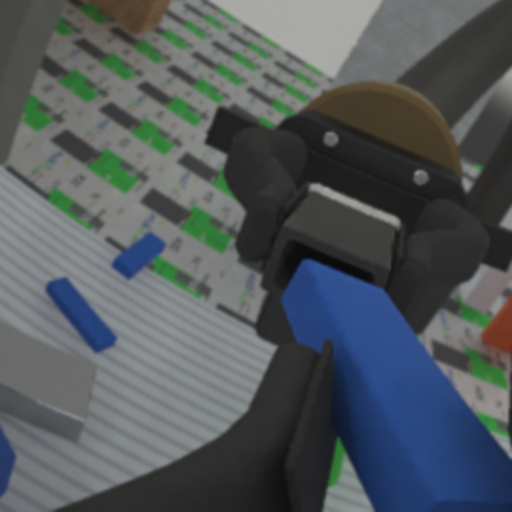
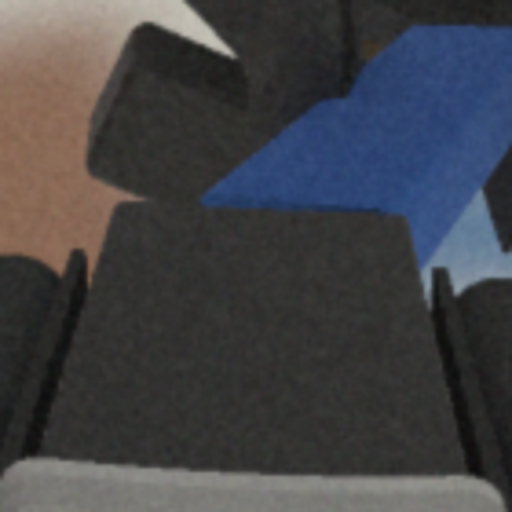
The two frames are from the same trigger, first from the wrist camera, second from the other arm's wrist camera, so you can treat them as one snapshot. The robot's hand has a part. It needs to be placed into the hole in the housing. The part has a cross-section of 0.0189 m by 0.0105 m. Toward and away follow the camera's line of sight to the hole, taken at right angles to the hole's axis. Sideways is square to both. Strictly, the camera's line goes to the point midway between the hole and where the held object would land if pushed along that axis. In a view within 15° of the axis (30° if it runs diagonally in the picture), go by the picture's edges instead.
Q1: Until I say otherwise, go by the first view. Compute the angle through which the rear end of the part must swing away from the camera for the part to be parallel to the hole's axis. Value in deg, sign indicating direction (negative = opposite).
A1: -1
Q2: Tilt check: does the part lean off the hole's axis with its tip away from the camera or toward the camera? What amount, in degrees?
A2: toward, 1°
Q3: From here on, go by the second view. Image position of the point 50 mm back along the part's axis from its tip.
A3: (454, 85)
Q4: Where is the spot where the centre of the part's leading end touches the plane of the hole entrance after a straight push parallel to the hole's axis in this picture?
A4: (297, 304)
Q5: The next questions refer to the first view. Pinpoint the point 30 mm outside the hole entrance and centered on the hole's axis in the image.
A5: (297, 340)
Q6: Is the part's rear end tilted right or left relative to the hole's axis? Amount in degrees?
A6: right, 24°
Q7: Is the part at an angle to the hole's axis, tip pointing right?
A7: no
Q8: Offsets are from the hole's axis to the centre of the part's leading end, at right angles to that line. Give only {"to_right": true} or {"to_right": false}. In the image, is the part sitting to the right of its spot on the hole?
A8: {"to_right": true}
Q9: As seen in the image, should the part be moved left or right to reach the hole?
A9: Left
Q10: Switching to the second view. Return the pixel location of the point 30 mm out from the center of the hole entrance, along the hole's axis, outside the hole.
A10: (265, 151)
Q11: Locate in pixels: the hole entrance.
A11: (259, 289)
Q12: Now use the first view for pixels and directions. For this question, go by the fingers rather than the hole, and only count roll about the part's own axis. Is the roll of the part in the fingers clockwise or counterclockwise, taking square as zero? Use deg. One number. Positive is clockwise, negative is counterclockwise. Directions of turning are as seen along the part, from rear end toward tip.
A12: 33
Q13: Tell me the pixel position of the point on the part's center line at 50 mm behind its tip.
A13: (443, 479)
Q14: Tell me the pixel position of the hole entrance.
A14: (323, 280)
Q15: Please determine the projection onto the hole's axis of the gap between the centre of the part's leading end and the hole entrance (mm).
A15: 9.6 mm
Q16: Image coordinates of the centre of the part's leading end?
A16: (334, 296)
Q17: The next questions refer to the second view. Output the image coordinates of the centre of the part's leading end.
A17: (296, 252)
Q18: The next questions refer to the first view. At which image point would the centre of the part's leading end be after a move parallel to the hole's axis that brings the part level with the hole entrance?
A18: (339, 280)
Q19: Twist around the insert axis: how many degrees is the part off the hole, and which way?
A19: 8°, clockwise
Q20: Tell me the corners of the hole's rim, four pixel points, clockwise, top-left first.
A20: (288, 236), (377, 274), (358, 321), (270, 283)
